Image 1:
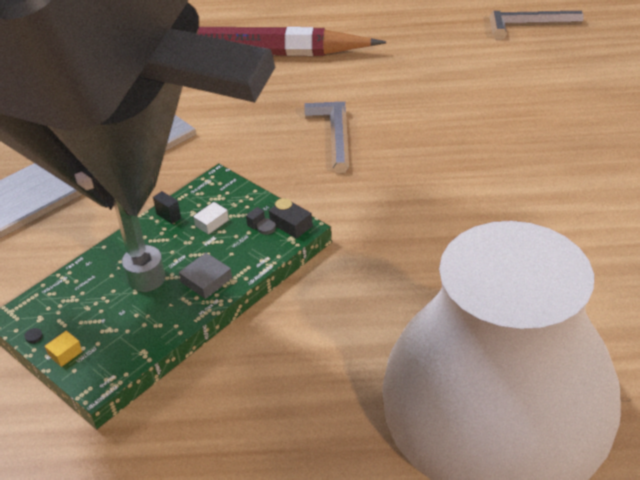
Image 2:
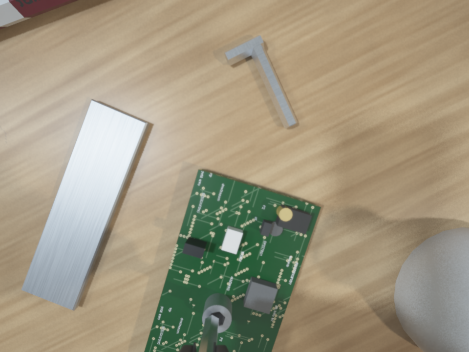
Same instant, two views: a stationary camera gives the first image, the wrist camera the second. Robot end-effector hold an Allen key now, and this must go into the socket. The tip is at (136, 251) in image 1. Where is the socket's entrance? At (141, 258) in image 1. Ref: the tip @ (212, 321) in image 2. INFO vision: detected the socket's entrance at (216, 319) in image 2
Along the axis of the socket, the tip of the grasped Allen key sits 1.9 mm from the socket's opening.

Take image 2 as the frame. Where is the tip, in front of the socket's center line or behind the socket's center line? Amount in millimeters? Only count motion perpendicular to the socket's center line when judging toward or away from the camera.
in front, 0.2 mm
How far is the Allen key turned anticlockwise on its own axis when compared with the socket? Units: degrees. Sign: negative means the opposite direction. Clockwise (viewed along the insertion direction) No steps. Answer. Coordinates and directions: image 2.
17
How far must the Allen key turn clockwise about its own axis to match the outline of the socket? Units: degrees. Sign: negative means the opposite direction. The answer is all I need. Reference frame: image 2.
17
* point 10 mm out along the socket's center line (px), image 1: (135, 232)
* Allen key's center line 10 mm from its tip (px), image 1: (129, 224)
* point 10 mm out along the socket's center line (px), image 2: (214, 339)
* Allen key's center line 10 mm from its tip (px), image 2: (209, 342)
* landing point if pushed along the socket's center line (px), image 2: (212, 318)
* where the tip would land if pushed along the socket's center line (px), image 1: (137, 256)
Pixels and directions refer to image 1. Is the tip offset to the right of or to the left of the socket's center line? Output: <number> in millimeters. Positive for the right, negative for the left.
-0.9
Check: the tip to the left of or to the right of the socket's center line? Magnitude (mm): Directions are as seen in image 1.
left, 0.9 mm
